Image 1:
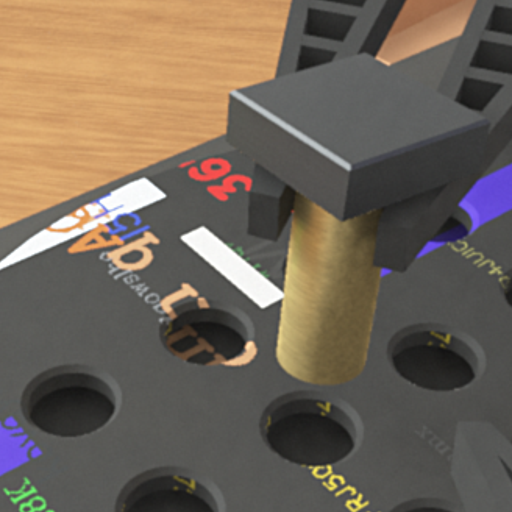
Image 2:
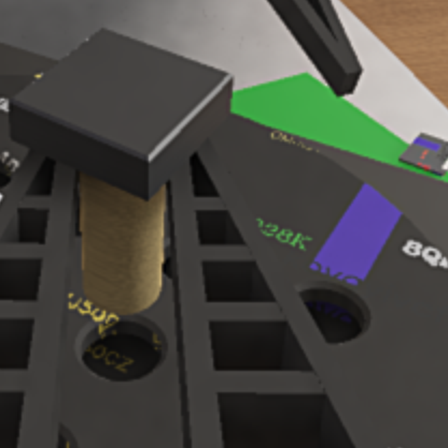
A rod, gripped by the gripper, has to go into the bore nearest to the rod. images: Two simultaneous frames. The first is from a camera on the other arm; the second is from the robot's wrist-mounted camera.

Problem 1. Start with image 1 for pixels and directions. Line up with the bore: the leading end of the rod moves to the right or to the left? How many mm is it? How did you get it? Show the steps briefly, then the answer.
Lower end at (320, 356), bore at (311, 427)
Gap along the axis ≈ 16.0 mm
Pushed straight in, it lands at (312, 424)
Its miss has a component of 1.0 px to the right
Scale that way ≈ 5.98 px/mm
Offset = 1.0 / 5.98 = 0.2 mm
Answer: 0.2 mm left
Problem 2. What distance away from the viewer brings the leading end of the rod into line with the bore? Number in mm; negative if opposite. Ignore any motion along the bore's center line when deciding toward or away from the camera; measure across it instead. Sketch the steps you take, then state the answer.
Image 1: lower end at (320, 356), bore at (311, 427)
Image 2: lower end at (121, 283), bore at (121, 345)
Let g be the gap along the axis, d the offset away from image 1's camera, and s the offset to the right in image 1
s ≈ 0.2 mm
In image 1 it looks 11.4 mm out along the axis: 0.67 g + 0.74 d = 11.4
In image 2 it looks 10.6 mm out along the axis: 0.7 g - 0.7 d - 0.15 s = 10.6
Solving: g = 16.1 mm, d = 0.9 mm
Answer: -0.9
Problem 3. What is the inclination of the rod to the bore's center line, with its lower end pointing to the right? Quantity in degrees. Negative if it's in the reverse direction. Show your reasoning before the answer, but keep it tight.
Lower end at (320, 356)
30 mm back along its center line: (345, 193)
If it were straight, that would be at (339, 204)
The difference has a component of 4.9 px to the right
At about 7.1 px/mm, that's 4.9 / 7.1 = 0.7 mm
Its upper end leans asin(0.7 / 30) = 1° that way, so its lower end points to the left
Answer: -1
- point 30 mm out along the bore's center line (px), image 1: (327, 293)
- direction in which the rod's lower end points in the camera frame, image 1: [-0.03, 0.78, 0.62]
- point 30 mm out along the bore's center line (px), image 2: (122, 218)
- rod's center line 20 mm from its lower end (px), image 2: (122, 201)
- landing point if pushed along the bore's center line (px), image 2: (121, 348)
